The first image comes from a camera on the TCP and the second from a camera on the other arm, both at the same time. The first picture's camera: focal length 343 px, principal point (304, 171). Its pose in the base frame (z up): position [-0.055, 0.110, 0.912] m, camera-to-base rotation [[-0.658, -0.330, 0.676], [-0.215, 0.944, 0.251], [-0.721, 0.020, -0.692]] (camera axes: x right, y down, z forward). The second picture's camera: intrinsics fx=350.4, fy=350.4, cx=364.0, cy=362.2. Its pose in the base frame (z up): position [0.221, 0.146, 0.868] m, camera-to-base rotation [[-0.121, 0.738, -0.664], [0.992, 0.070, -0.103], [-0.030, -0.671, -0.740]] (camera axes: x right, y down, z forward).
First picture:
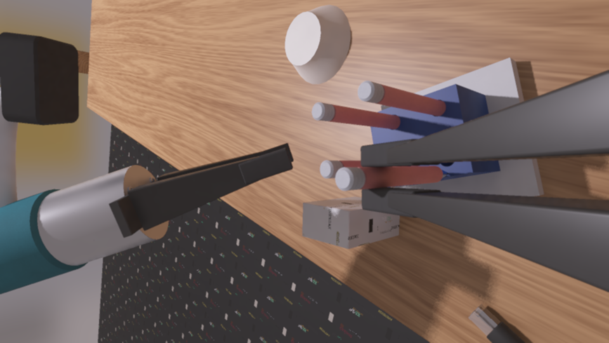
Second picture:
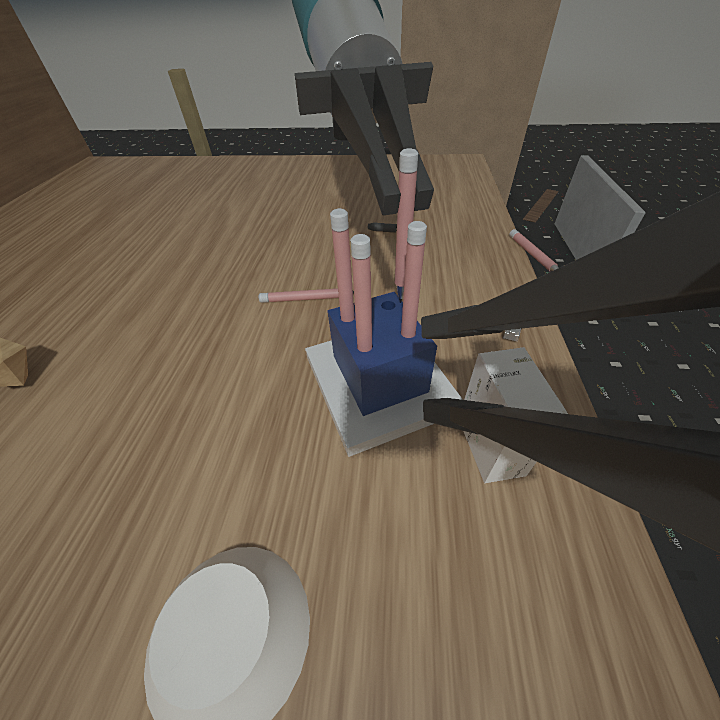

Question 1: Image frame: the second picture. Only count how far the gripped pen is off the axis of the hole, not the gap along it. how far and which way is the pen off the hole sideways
8.3 mm right
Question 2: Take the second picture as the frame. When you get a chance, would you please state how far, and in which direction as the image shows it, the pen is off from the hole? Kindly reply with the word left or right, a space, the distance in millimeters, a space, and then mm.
right 8.3 mm
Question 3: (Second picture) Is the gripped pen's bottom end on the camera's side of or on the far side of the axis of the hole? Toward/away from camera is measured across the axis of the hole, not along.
Far side
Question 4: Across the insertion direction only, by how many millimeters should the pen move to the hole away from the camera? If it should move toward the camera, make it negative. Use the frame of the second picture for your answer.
-3.2 mm
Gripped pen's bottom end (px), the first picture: (447, 173)
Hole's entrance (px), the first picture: (446, 158)
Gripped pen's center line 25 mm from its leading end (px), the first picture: (427, 174)
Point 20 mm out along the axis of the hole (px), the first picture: (430, 157)
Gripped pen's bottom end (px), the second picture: (400, 302)
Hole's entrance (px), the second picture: (388, 305)
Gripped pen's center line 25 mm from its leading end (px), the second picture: (402, 271)
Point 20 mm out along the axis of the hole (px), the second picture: (389, 281)
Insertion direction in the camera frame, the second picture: [0.03, 0.67, 0.74]
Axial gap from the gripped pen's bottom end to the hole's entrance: 0.2 mm
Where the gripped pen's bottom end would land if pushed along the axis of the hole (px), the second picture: (400, 302)
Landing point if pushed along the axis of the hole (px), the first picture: (447, 173)
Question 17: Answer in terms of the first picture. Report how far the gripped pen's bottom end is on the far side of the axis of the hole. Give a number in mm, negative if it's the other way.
-0.6
